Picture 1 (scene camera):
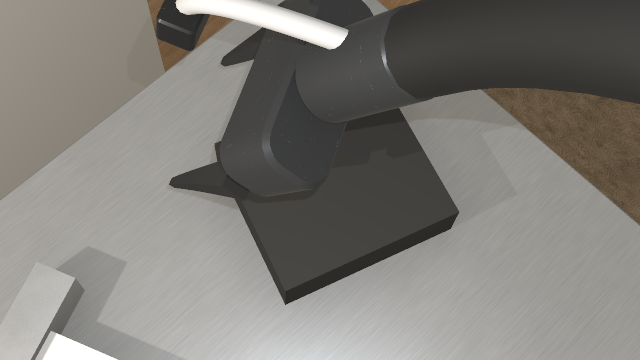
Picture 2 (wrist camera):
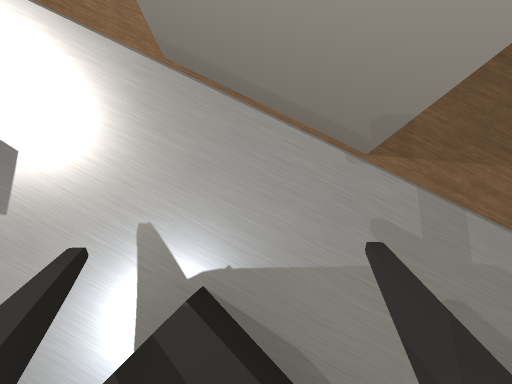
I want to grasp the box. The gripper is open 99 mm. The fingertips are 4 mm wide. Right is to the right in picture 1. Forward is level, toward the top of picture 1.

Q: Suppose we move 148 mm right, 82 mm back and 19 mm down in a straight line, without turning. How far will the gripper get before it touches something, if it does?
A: About 52 mm
